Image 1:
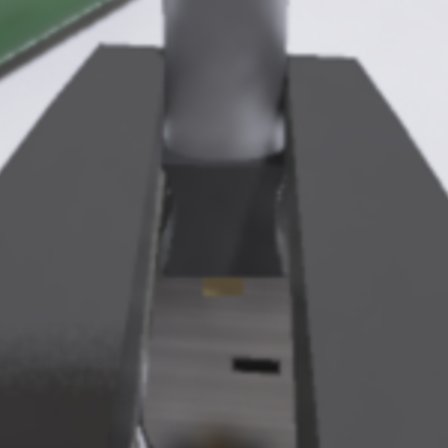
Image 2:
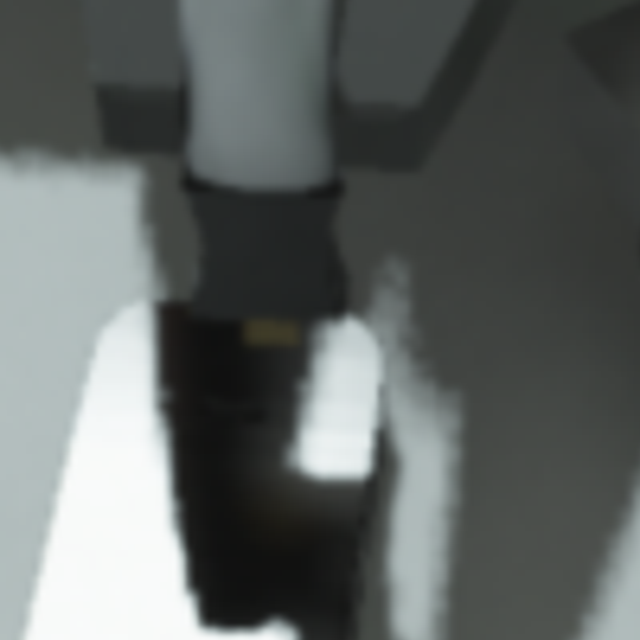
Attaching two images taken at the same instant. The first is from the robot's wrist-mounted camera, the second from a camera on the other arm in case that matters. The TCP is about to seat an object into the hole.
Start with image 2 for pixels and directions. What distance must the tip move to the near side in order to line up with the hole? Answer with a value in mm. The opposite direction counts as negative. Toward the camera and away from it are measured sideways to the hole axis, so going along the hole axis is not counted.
-1
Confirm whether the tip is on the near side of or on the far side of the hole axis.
near side
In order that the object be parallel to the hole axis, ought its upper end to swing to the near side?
yes
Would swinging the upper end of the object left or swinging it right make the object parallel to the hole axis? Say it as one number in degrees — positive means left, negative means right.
1
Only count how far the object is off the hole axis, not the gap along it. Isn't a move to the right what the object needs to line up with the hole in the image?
No
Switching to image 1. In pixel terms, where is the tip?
(223, 292)
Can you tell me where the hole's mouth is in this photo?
(255, 365)
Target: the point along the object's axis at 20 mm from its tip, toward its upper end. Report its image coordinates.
(224, 148)
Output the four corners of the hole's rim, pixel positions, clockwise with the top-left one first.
(233, 358), (277, 361), (278, 373), (233, 369)
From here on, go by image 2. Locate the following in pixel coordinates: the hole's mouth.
(234, 411)
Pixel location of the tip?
(272, 339)
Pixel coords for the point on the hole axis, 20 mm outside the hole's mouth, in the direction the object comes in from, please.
(219, 261)
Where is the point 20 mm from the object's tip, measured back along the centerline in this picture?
(264, 174)
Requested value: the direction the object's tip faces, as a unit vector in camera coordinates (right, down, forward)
[0.02, 0.75, 0.67]
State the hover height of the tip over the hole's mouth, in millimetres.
10
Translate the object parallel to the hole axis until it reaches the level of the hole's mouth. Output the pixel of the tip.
(278, 416)
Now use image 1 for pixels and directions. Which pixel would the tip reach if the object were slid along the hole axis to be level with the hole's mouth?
(221, 362)
